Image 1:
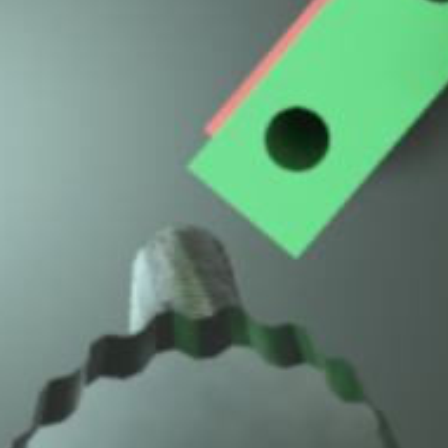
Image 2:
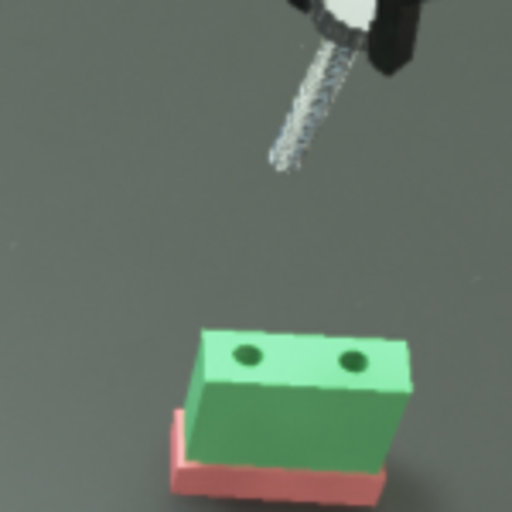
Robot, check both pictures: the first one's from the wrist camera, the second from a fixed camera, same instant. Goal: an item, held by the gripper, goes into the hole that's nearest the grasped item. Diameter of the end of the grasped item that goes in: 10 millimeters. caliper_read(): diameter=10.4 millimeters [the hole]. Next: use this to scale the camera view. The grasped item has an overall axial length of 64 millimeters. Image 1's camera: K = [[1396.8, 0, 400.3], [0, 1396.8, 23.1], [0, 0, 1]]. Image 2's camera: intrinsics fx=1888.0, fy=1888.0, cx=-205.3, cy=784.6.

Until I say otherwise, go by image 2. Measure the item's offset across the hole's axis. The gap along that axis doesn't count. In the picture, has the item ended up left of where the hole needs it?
Yes
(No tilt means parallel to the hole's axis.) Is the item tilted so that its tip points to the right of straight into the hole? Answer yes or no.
no
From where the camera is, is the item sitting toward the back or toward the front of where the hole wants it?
back
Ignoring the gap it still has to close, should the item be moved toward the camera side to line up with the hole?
Yes
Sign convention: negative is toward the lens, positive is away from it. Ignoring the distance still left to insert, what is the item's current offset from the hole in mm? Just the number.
2
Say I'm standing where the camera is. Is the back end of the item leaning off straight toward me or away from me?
Toward
